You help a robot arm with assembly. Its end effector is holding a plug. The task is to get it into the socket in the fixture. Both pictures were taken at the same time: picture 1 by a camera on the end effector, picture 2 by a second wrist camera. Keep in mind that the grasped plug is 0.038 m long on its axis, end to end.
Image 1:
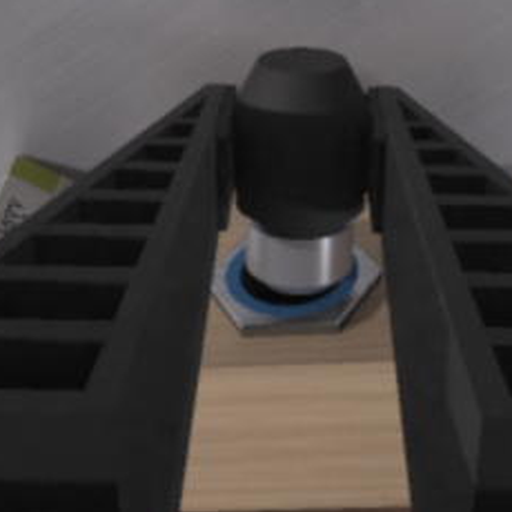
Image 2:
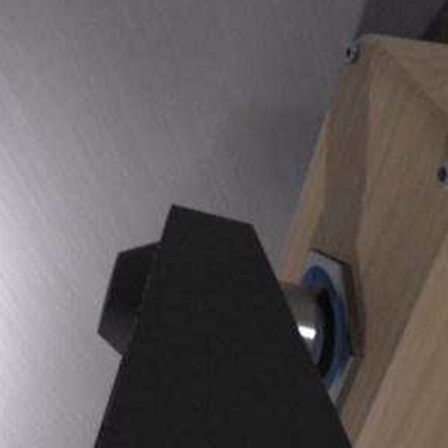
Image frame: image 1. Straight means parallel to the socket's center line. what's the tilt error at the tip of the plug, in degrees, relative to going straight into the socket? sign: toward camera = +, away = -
+10°
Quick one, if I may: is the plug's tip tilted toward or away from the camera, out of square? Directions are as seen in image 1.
Toward
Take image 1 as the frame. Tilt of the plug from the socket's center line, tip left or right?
left
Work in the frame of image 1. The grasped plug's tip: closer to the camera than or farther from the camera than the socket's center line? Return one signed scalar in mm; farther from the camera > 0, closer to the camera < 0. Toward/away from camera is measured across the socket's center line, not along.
-4.3
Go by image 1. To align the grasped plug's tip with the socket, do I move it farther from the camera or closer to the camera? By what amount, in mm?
4.3 mm farther
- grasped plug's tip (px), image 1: (299, 275)
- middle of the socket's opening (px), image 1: (291, 271)
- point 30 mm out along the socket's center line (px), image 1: (276, 125)
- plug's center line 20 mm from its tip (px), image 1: (300, 167)
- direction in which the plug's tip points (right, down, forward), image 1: [-0.01, 0.93, 0.36]
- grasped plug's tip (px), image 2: (311, 339)
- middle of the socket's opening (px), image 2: (315, 329)
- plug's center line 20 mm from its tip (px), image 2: (207, 315)
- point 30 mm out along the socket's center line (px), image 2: (161, 324)
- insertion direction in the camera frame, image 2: [0.96, 0.11, 0.24]
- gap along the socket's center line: 2.6 mm
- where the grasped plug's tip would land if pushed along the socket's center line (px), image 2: (324, 340)
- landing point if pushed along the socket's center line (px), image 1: (300, 287)
